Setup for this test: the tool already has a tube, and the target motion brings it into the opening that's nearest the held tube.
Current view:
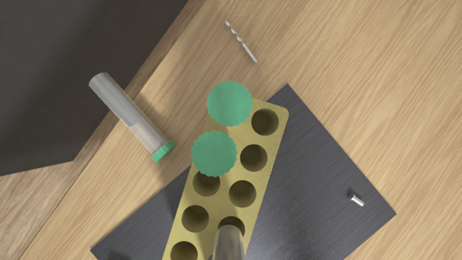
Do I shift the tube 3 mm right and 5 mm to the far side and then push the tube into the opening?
No. That move goes the wrong way. Shift the tube 3 mm right and 5 mm to the near side. Then slide it straight in.
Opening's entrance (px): (231, 229)
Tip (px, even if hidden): (228, 238)
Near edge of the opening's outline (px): (230, 216)
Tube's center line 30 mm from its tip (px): (228, 254)
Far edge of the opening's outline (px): (231, 243)
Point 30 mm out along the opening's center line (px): (231, 244)
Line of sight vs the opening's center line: 22°
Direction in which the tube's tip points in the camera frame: [-0.01, 0.00, 1.00]
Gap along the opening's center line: 7 mm
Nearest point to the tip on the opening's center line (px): (231, 232)
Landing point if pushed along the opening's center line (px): (228, 235)
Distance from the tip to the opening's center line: 6 mm
